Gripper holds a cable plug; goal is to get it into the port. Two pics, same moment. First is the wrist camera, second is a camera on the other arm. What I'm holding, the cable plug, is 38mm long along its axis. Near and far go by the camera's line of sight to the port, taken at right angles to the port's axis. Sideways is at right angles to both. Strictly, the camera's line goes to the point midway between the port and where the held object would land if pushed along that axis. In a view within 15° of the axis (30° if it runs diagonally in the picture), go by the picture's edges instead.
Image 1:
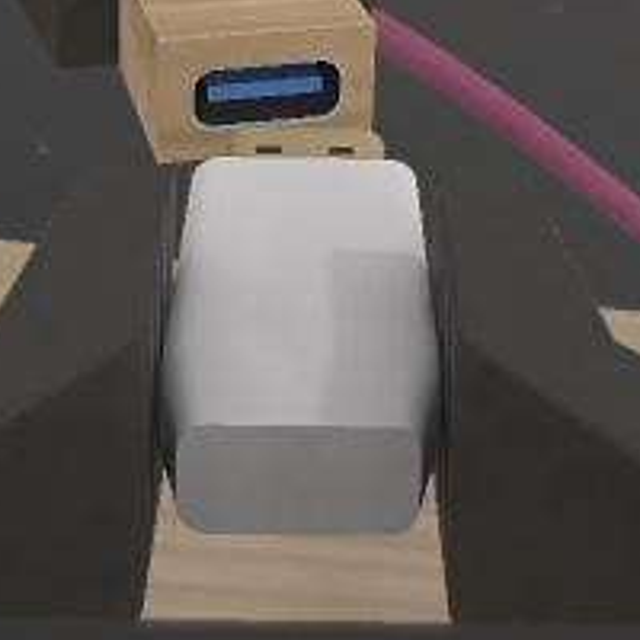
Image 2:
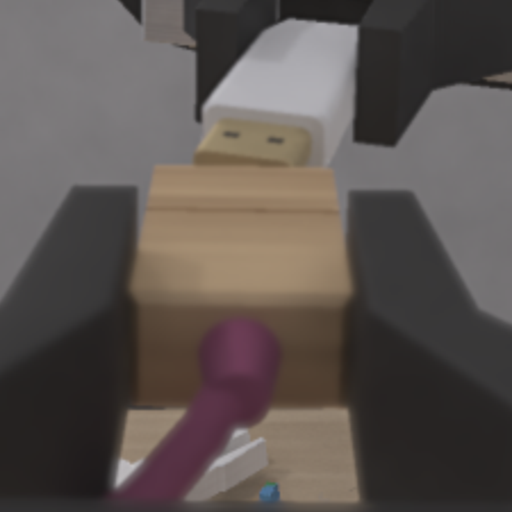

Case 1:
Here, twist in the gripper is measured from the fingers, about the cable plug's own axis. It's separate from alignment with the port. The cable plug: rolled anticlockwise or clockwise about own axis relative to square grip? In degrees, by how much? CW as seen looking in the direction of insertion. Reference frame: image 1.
0.0 deg

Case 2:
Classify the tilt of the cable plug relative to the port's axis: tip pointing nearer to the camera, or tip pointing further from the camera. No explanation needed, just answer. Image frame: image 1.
further

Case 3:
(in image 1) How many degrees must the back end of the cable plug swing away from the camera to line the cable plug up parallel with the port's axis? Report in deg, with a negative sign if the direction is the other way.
+10.7

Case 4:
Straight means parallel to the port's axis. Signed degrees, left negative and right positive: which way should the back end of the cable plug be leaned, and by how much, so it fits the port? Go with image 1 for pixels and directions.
+11.8°
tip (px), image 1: (304, 155)
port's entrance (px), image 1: (267, 93)
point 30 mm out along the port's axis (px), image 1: (391, 311)
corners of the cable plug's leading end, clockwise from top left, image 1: (226, 126), (384, 129), (382, 184), (225, 182)
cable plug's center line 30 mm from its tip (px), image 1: (300, 390)
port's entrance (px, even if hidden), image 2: (242, 215)
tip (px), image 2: (242, 171)
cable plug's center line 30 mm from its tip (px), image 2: (310, 65)
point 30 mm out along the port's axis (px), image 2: (245, 104)
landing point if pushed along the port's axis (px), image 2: (241, 214)
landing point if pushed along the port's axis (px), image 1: (269, 92)
